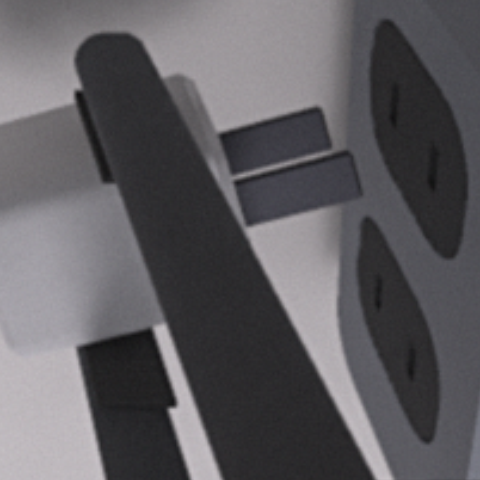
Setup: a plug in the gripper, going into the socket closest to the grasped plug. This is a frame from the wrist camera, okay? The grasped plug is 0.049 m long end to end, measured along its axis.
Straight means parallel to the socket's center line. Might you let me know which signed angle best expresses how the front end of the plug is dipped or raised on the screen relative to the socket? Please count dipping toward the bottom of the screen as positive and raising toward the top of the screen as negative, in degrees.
-8.0°

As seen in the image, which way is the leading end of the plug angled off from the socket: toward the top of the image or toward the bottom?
top

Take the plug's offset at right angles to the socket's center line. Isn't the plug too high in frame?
No

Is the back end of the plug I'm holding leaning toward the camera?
No.

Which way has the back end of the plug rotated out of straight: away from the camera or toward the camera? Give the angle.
Away from the camera, 6.8°

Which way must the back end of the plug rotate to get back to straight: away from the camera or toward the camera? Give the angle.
Toward the camera, 6.8°
